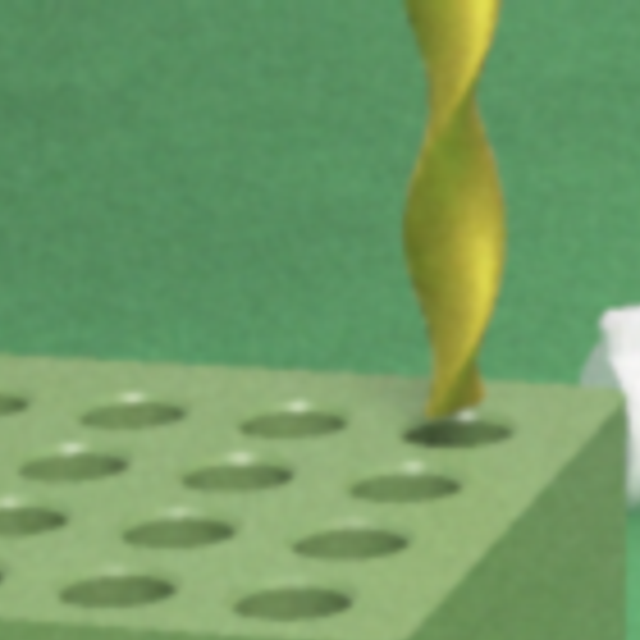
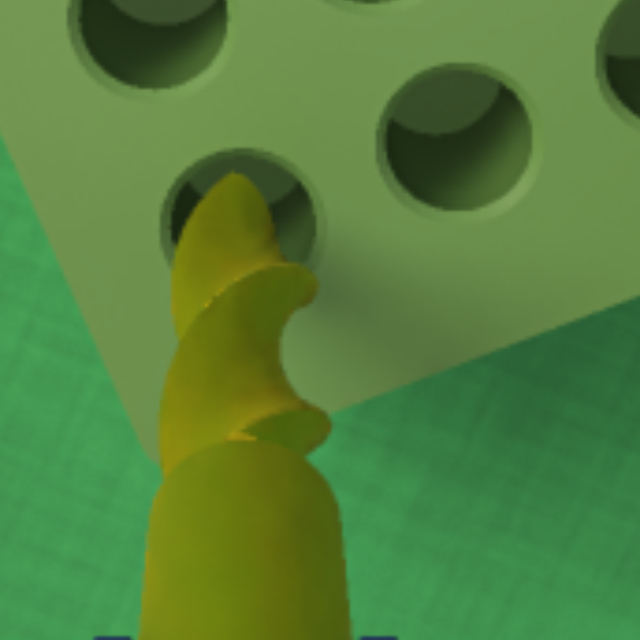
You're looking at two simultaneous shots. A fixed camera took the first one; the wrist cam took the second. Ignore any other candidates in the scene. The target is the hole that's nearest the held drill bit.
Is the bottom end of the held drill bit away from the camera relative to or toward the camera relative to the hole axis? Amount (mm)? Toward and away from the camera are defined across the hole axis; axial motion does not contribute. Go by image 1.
0.0 mm
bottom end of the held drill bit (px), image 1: (455, 403)
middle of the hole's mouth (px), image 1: (457, 429)
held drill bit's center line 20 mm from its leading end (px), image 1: (453, 225)
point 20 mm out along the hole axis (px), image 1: (455, 251)
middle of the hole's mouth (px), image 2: (243, 228)
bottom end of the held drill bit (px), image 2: (244, 238)
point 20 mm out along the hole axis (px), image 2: (243, 306)
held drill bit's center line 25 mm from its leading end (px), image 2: (244, 341)
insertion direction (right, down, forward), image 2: [0.00, -0.23, 0.97]
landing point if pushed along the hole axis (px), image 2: (244, 227)
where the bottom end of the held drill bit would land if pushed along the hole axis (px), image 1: (455, 429)
